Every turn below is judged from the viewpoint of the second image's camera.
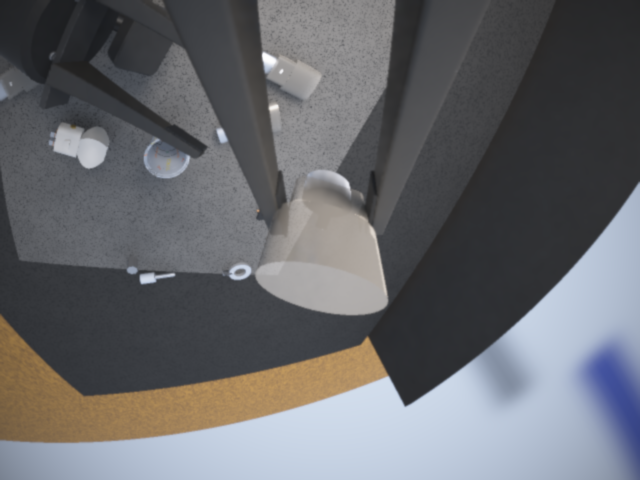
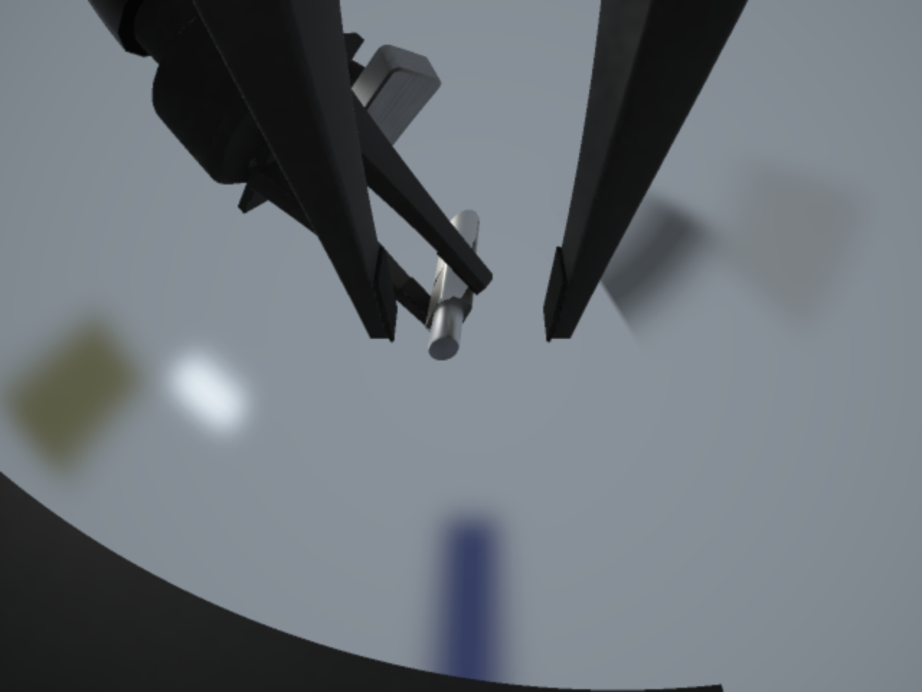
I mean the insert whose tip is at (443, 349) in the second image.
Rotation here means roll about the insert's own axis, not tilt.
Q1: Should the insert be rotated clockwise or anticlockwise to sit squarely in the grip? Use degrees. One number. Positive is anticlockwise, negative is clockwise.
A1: -18
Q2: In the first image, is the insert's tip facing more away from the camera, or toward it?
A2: away
